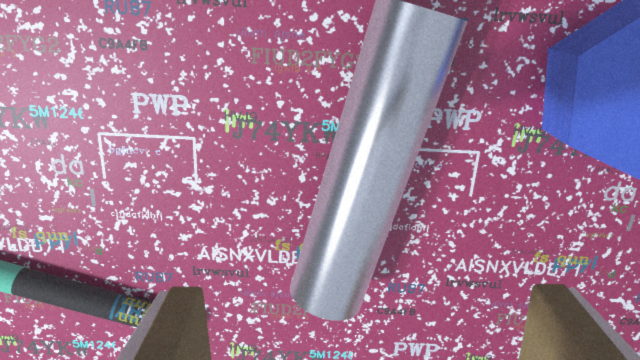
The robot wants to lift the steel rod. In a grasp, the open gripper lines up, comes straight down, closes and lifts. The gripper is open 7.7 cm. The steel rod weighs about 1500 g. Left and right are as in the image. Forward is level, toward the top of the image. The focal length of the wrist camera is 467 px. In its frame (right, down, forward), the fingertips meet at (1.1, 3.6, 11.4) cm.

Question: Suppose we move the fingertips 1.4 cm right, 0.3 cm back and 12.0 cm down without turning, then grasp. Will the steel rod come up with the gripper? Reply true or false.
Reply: false

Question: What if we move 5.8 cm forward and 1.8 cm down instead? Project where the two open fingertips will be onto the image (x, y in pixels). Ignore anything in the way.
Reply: (203, 77) and (533, 74)

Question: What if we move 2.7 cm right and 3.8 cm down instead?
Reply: (318, 249) and (560, 247)

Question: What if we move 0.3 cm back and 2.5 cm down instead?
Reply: (227, 278) and (488, 276)

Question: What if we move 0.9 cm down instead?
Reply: (216, 303) and (509, 301)

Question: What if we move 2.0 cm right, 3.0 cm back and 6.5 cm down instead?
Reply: (302, 279) and (496, 278)

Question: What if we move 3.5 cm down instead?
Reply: (233, 253) and (478, 251)
